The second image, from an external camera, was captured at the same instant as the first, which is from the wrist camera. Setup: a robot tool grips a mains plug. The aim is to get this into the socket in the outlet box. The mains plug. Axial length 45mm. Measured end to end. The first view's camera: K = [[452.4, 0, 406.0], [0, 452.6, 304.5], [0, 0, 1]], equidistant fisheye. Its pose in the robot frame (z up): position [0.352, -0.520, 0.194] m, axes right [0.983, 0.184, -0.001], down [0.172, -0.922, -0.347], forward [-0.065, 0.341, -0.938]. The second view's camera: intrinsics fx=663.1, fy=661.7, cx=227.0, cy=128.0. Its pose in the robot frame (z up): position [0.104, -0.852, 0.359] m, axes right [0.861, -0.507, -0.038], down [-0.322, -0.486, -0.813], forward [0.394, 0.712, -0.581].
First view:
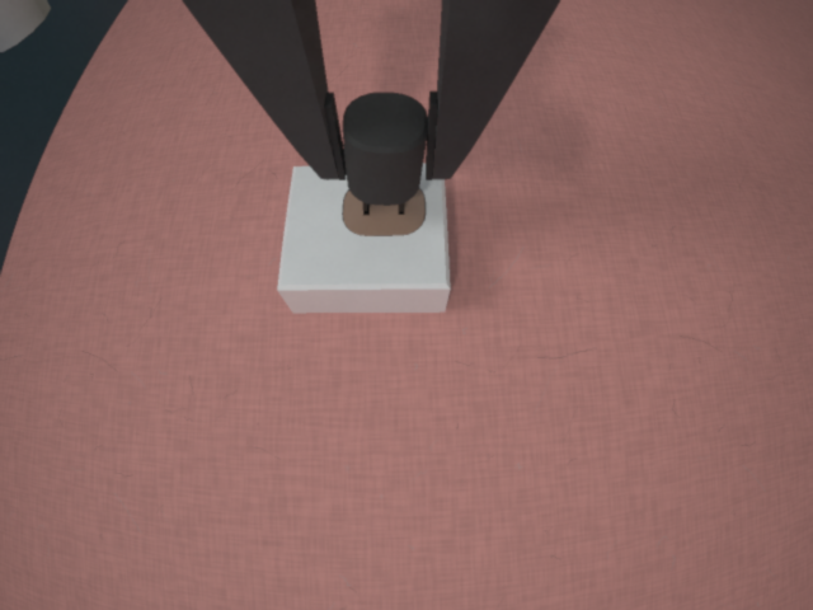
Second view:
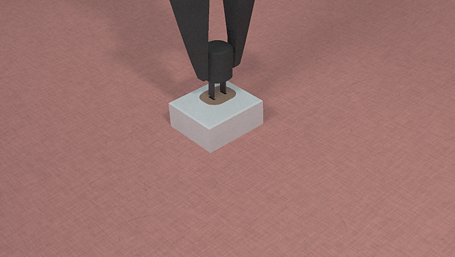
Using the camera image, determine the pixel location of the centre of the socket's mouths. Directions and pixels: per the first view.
(384, 206)
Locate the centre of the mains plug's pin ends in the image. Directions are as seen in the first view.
(383, 204)
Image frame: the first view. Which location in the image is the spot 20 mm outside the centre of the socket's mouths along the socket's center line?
(381, 173)
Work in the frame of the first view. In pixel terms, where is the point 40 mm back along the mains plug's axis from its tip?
(385, 129)
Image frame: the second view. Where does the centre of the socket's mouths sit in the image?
(217, 95)
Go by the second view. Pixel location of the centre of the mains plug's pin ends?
(217, 93)
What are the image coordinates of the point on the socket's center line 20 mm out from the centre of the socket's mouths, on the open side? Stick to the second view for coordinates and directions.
(216, 75)
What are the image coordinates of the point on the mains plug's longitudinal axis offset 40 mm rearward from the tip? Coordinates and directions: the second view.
(217, 51)
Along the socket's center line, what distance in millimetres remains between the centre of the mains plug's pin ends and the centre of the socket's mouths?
1 mm
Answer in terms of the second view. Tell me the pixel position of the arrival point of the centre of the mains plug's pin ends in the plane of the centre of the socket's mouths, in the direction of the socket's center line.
(217, 95)
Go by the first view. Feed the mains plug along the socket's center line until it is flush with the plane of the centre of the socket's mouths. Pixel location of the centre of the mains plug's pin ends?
(383, 206)
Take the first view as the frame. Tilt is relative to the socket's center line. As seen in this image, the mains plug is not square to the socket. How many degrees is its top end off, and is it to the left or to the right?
3 degrees, to the right
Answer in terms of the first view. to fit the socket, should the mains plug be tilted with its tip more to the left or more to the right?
right
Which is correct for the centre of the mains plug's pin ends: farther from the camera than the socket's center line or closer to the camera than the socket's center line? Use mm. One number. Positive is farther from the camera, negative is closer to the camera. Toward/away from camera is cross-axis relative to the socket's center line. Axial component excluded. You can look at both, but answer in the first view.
0
